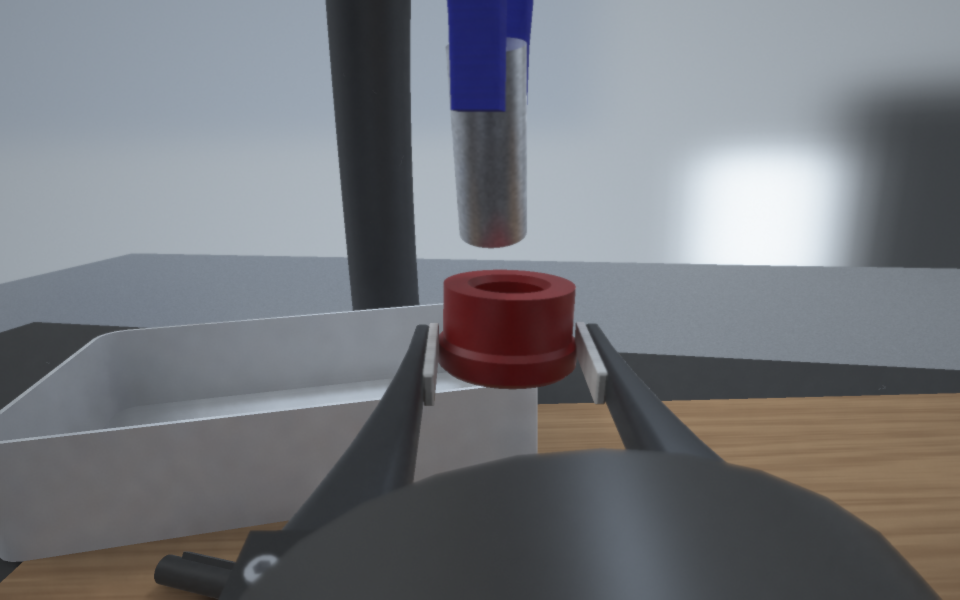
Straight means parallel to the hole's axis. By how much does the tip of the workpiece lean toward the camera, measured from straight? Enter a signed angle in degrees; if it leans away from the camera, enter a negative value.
-19°
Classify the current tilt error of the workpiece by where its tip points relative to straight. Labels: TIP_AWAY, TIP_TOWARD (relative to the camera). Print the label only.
TIP_AWAY
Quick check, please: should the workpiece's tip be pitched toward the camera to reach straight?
Yes
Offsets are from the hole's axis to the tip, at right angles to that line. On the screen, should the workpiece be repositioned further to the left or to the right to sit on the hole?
It should be repositioned further to the right.
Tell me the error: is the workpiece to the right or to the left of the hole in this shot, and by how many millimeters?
To the left, 5.0 millimeters
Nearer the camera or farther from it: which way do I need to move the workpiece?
Nearer the camera.
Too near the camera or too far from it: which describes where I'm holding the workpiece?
Too far from it.
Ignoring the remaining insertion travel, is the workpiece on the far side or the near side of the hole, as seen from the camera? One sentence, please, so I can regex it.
It is on the far side.
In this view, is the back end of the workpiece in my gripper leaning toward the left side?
Yes
